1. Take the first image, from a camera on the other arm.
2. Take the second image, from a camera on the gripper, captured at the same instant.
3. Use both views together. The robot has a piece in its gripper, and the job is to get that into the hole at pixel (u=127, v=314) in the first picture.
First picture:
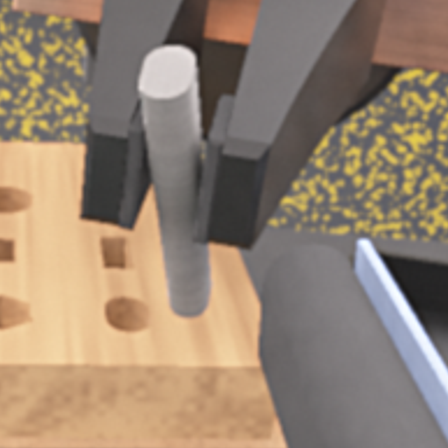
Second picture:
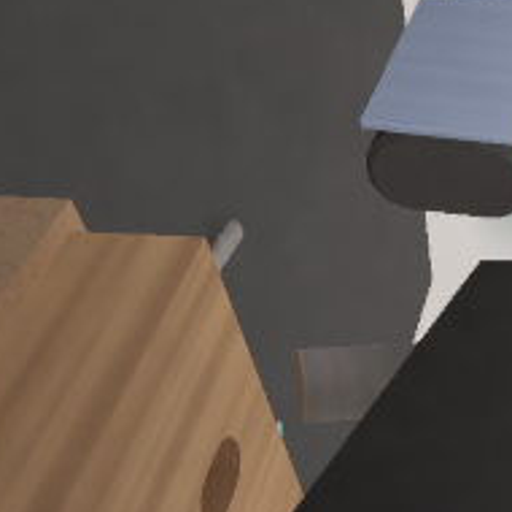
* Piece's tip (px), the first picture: [190, 293]
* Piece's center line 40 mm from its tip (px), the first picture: [169, 91]
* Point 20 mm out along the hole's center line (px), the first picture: [137, 201]
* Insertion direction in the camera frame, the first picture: [-0.05, 0.87, 0.49]
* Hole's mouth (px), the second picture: [221, 483]
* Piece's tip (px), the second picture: [300, 385]
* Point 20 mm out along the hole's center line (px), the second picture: [407, 492]
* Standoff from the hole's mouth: 8.3 mm
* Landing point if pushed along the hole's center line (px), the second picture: [222, 382]
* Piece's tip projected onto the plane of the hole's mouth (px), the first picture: [184, 339]
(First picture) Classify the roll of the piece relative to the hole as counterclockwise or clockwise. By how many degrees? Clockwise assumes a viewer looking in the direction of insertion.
Clockwise, 17°
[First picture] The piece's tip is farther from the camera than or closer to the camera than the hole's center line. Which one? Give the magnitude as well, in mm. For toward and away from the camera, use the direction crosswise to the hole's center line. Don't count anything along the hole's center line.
Closer, 5.4 mm
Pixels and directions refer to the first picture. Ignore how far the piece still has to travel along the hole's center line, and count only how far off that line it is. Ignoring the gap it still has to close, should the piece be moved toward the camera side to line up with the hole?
No
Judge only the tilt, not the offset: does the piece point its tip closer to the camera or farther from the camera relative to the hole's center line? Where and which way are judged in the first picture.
Farther
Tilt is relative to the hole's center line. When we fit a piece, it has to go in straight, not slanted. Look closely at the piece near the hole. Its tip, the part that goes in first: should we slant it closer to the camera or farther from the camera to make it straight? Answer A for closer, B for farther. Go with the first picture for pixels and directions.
A
